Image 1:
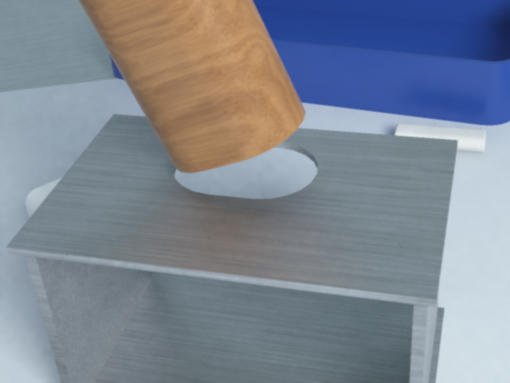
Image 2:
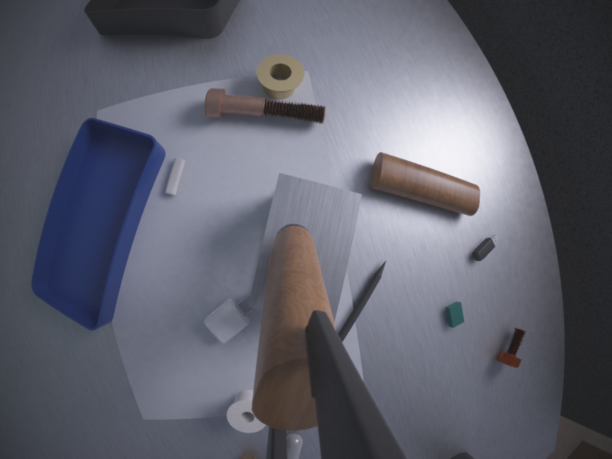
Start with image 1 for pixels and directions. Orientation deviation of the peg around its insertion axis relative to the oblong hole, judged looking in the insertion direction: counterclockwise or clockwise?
clockwise
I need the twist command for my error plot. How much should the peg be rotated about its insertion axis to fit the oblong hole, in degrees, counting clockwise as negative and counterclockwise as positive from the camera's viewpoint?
3°
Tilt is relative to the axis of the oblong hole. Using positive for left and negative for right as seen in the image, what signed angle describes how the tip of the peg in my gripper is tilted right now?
-21°
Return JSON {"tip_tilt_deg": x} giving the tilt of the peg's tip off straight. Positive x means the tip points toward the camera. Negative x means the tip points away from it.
{"tip_tilt_deg": 7}
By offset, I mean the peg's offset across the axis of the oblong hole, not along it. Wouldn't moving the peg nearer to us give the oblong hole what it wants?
Yes
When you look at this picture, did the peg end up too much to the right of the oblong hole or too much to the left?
left
